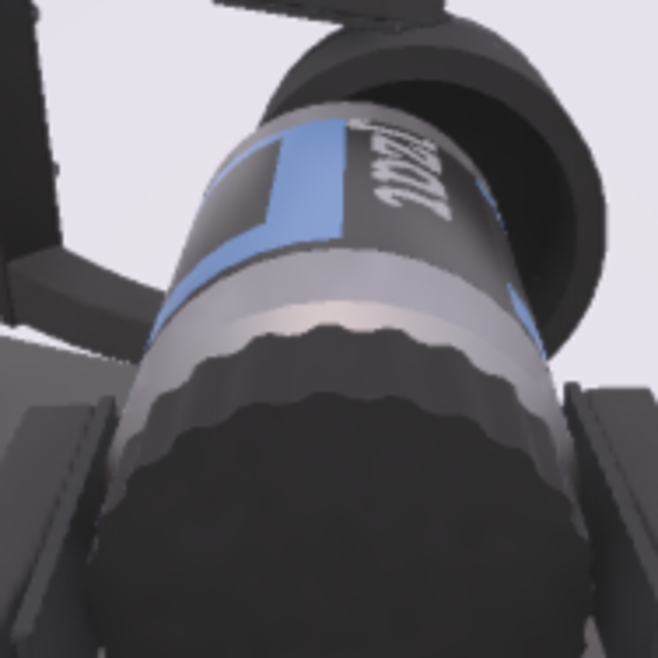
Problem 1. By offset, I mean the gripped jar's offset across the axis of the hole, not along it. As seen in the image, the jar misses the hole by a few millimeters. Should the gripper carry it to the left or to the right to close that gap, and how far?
To the right, 10.5 mm

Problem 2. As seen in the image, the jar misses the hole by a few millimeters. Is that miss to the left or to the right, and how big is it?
To the left, 10.5 mm

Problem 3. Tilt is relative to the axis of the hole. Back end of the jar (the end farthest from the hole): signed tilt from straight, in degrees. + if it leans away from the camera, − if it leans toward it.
2.9°

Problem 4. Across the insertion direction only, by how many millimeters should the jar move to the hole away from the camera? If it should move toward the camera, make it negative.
-1.1 mm
